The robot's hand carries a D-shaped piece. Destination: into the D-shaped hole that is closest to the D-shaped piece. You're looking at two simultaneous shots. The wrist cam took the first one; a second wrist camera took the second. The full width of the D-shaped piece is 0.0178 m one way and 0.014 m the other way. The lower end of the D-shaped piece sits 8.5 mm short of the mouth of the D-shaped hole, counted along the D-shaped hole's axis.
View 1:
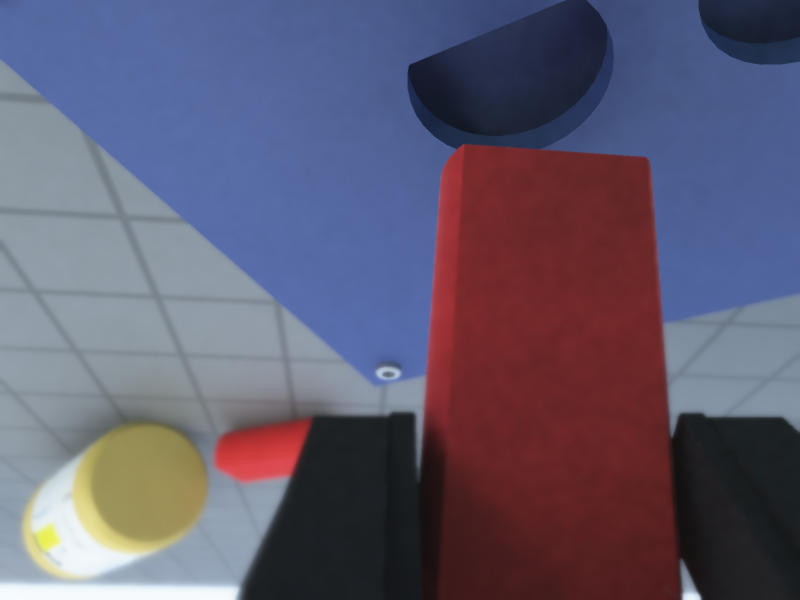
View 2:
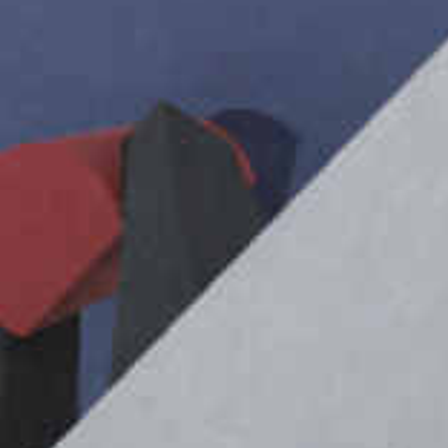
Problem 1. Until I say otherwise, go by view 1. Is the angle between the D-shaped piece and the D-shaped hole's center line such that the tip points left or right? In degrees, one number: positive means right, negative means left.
8
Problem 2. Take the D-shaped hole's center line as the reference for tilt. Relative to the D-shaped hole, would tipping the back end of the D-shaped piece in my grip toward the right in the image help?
Yes
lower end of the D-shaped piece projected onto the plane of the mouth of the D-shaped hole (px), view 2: (207, 169)
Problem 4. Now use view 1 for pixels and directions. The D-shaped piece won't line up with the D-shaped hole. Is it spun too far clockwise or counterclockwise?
It's spun 26° too far clockwise.
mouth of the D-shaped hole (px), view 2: (246, 179)
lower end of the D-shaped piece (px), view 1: (542, 185)
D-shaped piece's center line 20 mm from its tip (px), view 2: (110, 216)
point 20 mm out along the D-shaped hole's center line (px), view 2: (200, 239)
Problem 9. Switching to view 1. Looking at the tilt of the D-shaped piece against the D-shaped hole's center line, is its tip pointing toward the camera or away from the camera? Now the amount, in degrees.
10 degrees toward
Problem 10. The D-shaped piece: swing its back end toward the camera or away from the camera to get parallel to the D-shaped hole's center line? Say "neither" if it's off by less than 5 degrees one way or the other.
toward
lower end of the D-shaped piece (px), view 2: (186, 192)
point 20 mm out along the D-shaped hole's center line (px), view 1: (534, 257)
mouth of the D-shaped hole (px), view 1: (508, 80)
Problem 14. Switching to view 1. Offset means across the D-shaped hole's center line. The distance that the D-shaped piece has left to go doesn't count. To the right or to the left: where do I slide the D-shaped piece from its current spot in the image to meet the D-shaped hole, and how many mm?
To the left, 1.5 mm
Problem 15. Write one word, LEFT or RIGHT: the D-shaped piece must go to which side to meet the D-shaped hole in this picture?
LEFT
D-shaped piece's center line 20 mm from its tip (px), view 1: (542, 411)
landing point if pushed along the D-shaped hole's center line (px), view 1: (531, 120)
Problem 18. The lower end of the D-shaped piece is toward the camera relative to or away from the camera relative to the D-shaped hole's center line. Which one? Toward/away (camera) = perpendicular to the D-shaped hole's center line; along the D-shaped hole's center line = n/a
away
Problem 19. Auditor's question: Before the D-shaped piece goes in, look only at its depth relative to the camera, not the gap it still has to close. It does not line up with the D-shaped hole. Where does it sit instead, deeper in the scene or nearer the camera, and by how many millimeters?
Deeper in the scene, 5.1 mm
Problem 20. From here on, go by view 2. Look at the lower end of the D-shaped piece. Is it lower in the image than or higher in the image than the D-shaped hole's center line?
higher
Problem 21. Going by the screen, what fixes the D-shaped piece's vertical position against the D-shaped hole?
Bring it lower
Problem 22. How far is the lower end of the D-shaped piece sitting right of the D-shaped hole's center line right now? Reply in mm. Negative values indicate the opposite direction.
-5.2
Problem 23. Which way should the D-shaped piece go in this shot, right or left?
It should go right.
